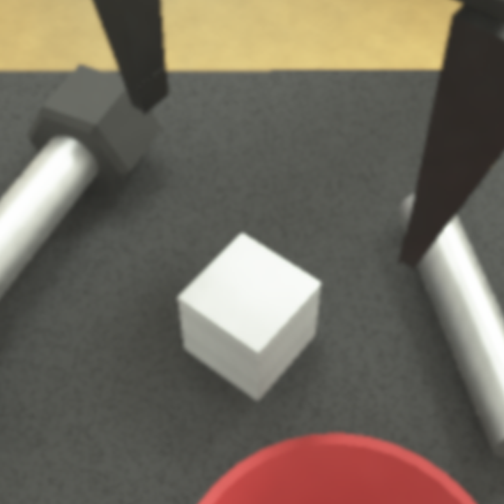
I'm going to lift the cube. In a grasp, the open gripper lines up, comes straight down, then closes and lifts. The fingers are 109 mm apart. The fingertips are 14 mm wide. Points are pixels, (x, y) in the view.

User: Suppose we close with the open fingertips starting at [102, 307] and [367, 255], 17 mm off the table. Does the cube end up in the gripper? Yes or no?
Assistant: No
